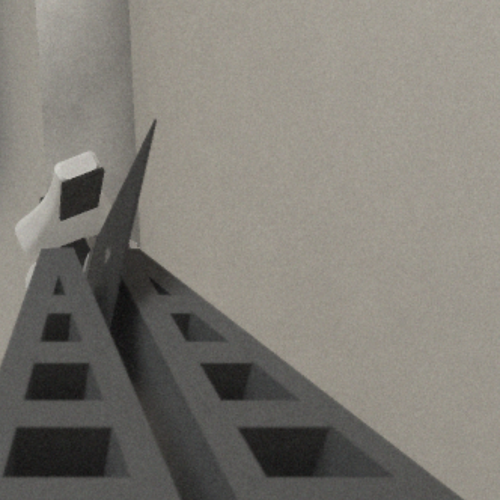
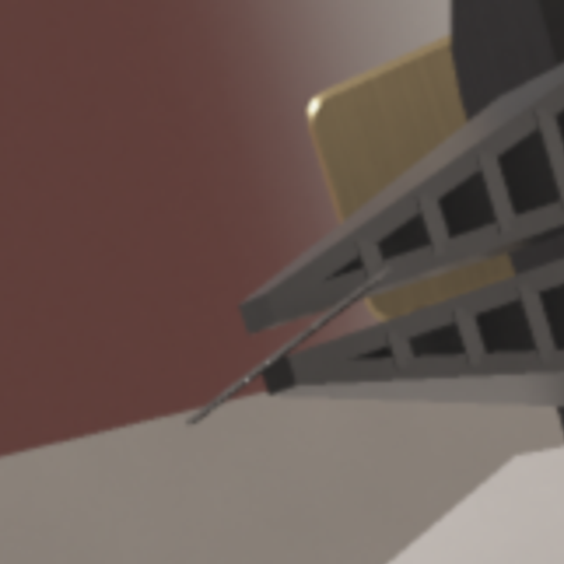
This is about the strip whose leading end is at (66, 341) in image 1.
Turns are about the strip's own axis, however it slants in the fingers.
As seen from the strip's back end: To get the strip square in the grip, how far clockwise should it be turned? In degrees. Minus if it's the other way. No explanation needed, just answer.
-17

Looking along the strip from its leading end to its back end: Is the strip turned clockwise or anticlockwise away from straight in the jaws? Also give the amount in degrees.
17° anticlockwise
